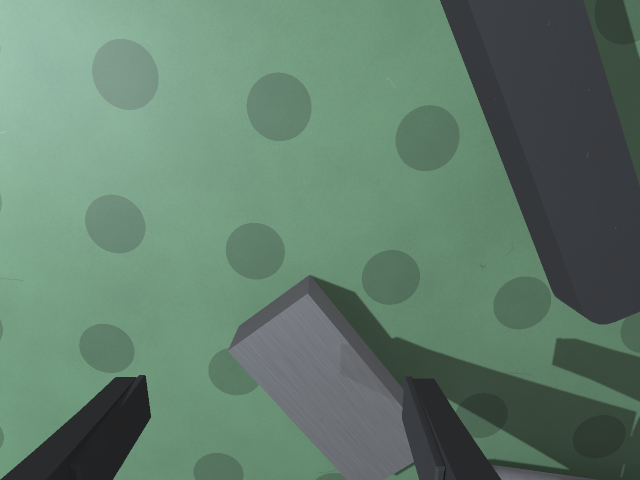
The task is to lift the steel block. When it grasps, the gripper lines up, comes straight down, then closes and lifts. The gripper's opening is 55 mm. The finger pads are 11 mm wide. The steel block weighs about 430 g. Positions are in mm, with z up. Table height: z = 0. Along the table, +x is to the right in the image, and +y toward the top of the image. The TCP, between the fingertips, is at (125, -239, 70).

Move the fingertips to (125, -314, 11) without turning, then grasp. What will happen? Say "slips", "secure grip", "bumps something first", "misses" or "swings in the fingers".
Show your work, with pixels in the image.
Open fingertips: (231, 461) and (364, 462)
Their height above the table: 11 mm
Way in: a finger hits the steel block at (367, 467).
Answer: bumps something first
